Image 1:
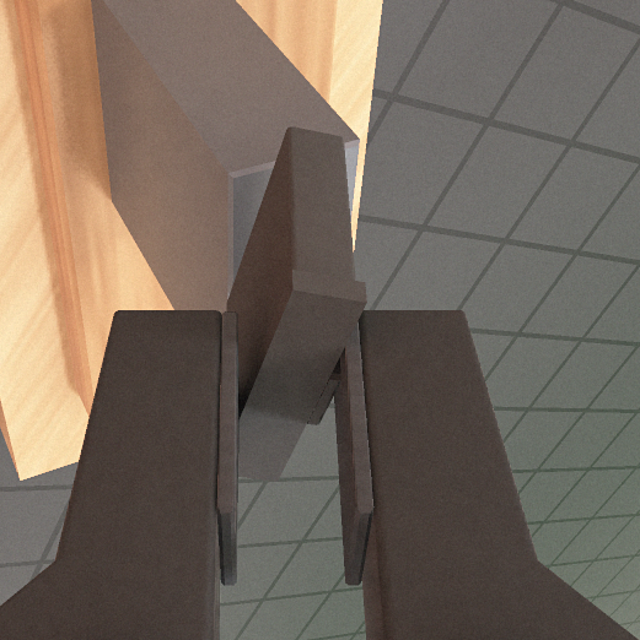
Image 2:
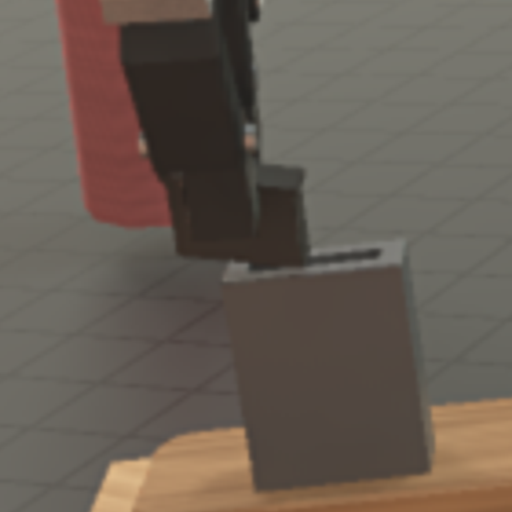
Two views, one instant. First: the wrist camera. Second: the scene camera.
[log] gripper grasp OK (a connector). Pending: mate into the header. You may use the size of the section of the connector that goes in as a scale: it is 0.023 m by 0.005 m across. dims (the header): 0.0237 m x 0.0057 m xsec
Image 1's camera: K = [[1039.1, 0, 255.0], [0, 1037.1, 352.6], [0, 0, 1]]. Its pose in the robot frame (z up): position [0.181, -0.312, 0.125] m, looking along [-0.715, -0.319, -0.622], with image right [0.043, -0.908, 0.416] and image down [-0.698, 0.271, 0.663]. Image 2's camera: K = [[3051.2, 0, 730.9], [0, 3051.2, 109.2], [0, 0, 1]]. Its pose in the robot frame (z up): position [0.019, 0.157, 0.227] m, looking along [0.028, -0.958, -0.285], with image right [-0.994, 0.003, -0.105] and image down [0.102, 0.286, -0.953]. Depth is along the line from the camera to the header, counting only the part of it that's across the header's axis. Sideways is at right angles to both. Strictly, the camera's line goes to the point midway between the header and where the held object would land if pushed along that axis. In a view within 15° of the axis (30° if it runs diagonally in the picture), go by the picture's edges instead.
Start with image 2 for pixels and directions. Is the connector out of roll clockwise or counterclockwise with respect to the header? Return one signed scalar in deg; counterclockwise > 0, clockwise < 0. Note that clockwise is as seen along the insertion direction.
-12.2
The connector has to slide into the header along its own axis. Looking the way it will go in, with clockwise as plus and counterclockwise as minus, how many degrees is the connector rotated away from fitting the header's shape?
+12.2°
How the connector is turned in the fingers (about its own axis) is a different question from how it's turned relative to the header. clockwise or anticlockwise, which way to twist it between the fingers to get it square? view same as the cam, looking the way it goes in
anticlockwise
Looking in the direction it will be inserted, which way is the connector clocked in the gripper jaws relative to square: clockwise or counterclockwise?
Clockwise
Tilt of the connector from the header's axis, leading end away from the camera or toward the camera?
away
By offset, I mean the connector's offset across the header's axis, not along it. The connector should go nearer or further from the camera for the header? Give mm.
Further, 1.4 mm.
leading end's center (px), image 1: [280, 226]
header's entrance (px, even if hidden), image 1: [289, 284]
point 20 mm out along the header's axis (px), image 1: [386, 421]
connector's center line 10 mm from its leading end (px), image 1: [282, 307]
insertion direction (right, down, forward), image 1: [-0.42, -0.66, 0.62]
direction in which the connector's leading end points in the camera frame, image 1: [0.00, -0.77, 0.64]
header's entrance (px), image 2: [314, 260]
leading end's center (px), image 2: [244, 254]
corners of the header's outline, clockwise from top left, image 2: [249, 262], [382, 247], [380, 258], [245, 273]
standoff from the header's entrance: 3.7 mm
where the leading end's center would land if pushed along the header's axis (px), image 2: [247, 274]
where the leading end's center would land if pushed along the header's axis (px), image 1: [263, 203]
